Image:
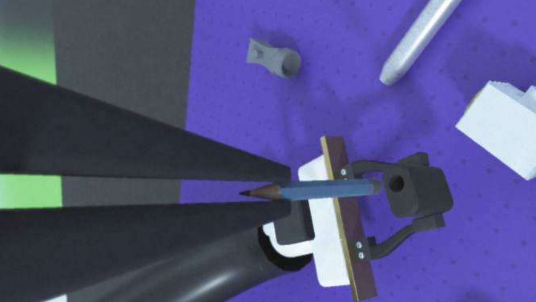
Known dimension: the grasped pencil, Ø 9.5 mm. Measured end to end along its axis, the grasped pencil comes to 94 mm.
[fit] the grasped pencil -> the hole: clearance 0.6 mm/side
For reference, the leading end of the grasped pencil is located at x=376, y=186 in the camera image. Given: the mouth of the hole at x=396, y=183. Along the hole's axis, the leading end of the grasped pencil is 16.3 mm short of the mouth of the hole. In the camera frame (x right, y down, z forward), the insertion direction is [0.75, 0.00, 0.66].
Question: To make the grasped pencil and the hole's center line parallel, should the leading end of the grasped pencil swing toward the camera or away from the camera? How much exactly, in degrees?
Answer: away, 1.3 degrees
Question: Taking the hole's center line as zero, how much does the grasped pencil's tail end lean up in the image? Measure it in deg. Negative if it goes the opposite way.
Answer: -2.4
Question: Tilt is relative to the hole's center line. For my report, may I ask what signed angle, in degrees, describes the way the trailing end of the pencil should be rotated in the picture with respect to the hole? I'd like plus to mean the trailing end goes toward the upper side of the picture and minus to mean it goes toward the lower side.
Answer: +2.4°
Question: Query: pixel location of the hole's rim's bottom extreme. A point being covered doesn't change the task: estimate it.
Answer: x=396, y=192
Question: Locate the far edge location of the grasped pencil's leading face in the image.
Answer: x=371, y=186
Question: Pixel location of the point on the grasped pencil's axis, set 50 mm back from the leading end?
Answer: x=313, y=189
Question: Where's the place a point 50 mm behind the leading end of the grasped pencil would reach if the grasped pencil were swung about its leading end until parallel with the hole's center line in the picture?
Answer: x=315, y=185
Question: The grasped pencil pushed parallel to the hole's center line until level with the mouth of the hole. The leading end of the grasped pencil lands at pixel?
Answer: x=393, y=186
